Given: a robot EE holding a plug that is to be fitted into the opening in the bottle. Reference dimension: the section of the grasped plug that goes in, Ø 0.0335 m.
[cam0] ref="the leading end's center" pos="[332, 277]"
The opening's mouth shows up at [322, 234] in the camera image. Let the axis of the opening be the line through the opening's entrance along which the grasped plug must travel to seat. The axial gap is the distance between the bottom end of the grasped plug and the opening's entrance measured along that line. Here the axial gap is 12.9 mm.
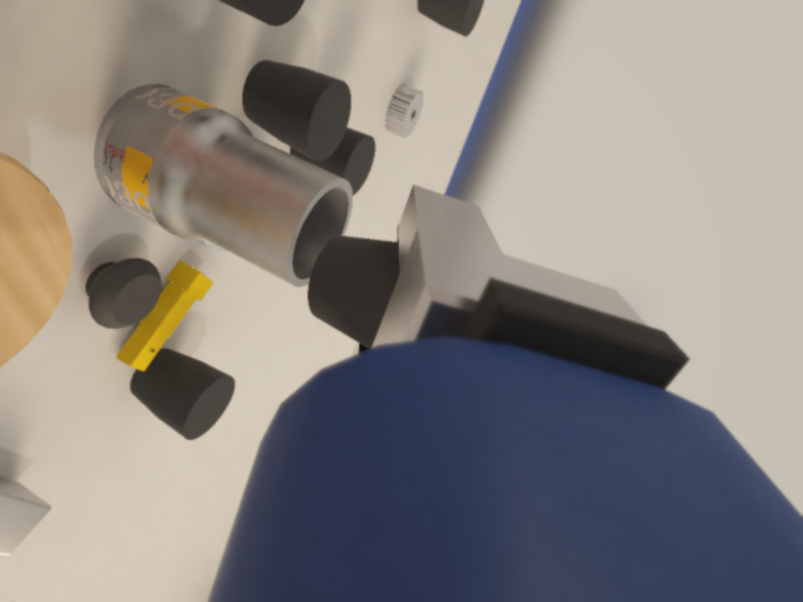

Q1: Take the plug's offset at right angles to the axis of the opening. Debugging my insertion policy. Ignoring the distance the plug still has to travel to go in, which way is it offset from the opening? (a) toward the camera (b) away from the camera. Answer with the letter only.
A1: a
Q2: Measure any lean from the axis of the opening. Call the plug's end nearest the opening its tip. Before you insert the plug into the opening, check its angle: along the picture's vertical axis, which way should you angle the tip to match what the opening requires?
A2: Up
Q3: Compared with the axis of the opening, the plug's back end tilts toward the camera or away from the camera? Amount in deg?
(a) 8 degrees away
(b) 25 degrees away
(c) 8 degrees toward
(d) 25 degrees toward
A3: c
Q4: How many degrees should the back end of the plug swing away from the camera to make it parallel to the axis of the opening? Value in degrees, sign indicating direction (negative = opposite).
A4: 8
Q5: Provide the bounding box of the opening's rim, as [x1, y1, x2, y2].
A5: [292, 187, 348, 279]
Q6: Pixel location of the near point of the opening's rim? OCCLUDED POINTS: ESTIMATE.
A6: [303, 222]
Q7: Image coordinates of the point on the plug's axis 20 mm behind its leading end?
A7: [388, 296]
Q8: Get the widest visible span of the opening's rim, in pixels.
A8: 100 px
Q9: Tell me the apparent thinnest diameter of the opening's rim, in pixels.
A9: 40 px
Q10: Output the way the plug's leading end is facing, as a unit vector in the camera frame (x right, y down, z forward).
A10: [-0.90, -0.31, 0.32]
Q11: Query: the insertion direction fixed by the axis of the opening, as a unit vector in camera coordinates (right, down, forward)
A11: [-0.87, -0.45, 0.19]
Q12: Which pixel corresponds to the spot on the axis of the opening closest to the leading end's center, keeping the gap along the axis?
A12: [354, 250]
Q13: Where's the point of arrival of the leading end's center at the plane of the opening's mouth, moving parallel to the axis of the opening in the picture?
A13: [298, 260]
